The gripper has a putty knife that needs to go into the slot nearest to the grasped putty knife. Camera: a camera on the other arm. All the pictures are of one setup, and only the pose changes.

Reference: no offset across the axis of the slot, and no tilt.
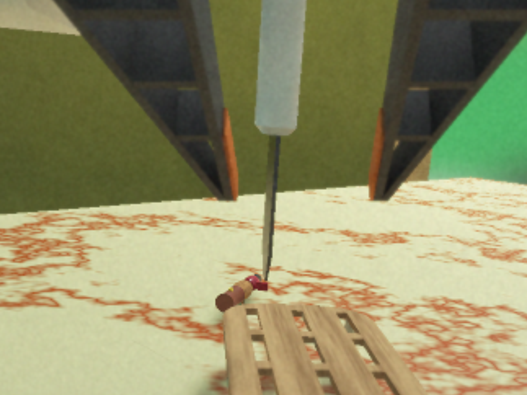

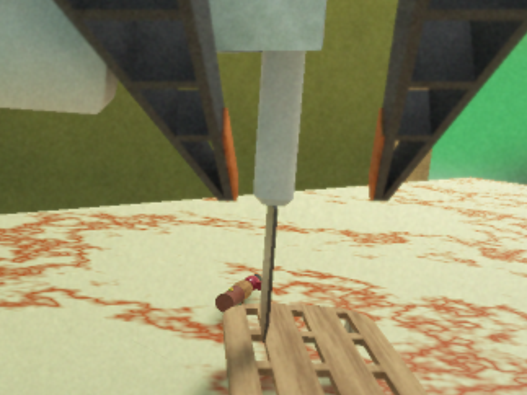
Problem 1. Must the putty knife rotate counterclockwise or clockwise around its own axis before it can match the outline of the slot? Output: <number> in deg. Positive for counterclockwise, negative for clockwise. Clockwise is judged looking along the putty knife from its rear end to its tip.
0
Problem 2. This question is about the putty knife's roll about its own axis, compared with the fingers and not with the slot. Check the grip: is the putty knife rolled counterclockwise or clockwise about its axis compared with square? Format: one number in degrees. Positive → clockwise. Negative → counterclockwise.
17
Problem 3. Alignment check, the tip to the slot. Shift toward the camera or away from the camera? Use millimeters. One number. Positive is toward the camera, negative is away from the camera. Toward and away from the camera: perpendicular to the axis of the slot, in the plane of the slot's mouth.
0.0
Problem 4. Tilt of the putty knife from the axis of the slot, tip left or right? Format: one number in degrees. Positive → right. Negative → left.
0
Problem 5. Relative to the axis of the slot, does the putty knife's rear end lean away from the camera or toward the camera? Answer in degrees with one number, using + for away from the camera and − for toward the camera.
0
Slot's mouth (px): (260, 347)

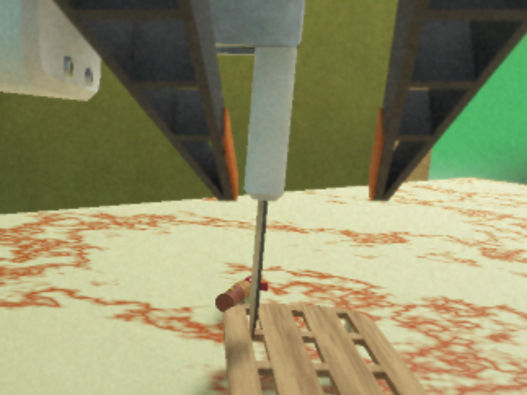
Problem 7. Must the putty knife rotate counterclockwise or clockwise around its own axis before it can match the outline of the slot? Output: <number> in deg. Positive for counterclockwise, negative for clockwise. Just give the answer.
0
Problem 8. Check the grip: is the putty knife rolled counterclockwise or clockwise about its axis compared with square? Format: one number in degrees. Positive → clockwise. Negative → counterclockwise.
0
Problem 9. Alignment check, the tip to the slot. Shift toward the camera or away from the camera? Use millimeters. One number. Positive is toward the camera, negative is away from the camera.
1.8
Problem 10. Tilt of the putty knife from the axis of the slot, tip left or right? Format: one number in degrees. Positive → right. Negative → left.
-1
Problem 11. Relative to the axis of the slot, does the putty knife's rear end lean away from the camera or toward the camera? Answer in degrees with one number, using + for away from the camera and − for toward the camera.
3
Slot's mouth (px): (260, 347)
